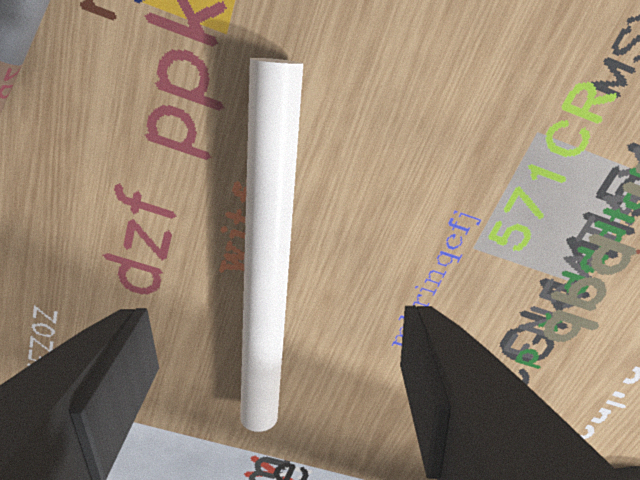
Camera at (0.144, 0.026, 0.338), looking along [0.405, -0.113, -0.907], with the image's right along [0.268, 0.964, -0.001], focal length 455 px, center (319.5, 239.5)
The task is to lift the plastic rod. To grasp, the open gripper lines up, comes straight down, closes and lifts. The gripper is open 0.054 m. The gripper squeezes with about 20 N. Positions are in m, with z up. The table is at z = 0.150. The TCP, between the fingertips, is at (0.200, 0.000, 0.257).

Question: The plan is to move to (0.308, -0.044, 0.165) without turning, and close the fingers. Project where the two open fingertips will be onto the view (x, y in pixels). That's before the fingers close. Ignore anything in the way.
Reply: (221, 412) and (327, 411)

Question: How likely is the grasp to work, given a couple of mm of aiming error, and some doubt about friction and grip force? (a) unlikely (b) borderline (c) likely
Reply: b

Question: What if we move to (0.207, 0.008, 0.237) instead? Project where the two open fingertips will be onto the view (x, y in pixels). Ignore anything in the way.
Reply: (216, 304) and (422, 301)

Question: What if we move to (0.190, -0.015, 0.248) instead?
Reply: (87, 294) and (319, 292)
